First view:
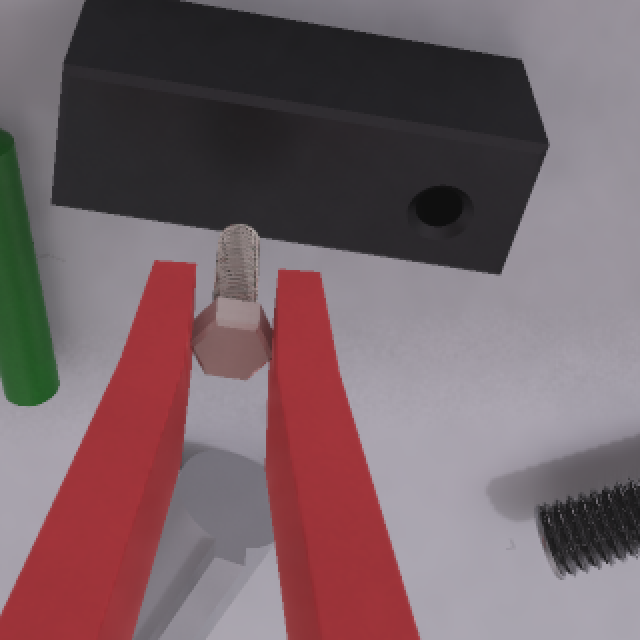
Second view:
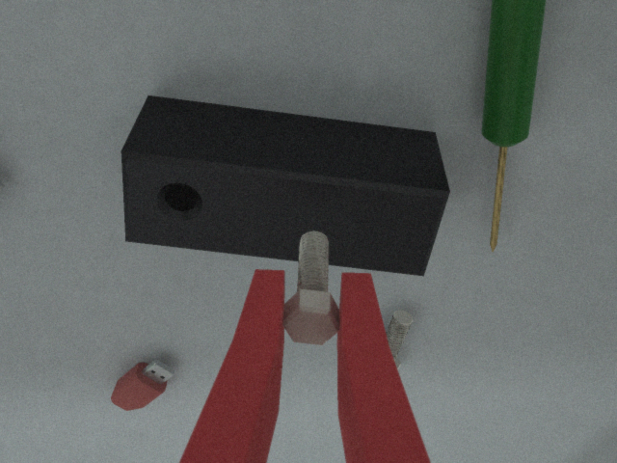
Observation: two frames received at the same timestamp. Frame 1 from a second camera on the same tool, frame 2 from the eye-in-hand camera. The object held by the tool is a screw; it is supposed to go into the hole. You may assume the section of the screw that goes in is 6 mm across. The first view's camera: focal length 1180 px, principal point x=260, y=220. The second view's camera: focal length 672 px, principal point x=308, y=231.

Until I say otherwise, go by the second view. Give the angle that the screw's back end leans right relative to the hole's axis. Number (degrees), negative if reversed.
0
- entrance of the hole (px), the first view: x=440, y=213
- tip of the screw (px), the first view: x=239, y=240
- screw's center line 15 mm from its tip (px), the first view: x=234, y=306
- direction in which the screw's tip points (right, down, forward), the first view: [0.03, -0.56, 0.82]
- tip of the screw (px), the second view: x=314, y=241
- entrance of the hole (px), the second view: x=179, y=202
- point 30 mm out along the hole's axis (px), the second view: x=150, y=295
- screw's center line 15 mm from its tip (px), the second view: x=312, y=292
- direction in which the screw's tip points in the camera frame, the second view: [0.03, -0.62, 0.78]
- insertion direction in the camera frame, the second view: [0.03, -0.61, 0.79]
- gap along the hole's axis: 11.4 mm
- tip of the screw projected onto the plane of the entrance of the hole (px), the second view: x=315, y=209
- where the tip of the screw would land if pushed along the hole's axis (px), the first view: x=242, y=194

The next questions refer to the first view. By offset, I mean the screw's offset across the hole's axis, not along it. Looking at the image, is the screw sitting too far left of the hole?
Yes

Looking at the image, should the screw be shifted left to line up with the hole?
No
